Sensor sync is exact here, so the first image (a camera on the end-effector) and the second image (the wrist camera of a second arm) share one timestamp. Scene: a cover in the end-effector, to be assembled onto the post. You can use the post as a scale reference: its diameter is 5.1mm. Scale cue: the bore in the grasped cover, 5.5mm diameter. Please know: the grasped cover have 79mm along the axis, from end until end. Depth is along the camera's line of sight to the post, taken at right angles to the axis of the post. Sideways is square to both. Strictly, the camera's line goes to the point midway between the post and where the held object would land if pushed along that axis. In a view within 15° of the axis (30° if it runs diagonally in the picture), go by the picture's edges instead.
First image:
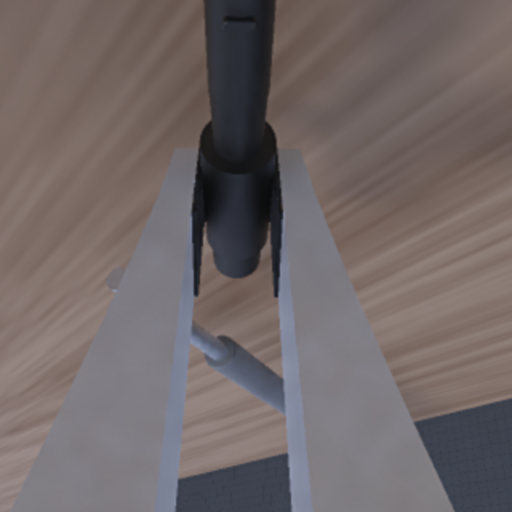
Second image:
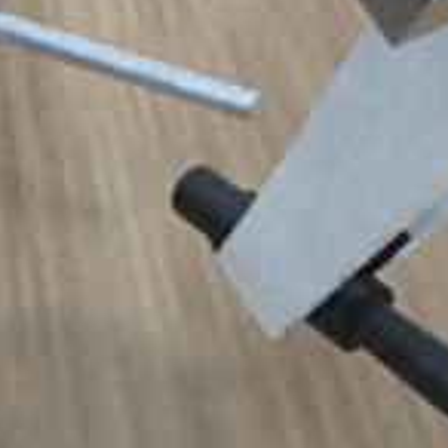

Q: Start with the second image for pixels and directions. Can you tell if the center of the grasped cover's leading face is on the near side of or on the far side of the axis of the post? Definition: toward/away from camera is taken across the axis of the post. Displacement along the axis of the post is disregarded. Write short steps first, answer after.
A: The second image: leading end at (192, 189), post at (256, 108)
The first image: leading end at (236, 257), post at (116, 278)
Let g be the gap along the axis, d the offset away from the second image's camera, and s the offset downward in the second image
s ≈ 15.7 mm
In the second image it looks -6.0 mm out along the axis: 0.95 g + 0.32 d - 0.01 s = -6.0
In the first image it looks -16.3 mm out along the axis: 0.63 g + 0.78 d + 0.03 s = -16.3
Solving: g = 1.5 mm, d = -22.7 mm
Answer: Near side
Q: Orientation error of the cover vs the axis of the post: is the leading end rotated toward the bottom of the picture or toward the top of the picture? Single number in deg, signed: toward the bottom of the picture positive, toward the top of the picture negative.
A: -13
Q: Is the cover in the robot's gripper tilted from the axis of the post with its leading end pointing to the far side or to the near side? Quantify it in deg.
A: Far side, 18°
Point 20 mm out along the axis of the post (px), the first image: (61, 239)
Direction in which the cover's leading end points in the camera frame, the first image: [-0.01, 0.48, 0.88]
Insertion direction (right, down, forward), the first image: [0.37, 0.43, 0.82]
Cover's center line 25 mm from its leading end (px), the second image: (300, 270)
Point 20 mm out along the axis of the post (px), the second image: (362, 142)
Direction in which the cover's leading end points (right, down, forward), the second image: [-0.65, -0.59, 0.48]
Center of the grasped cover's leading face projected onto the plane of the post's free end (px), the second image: (182, 186)
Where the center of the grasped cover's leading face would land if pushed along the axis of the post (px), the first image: (240, 261)
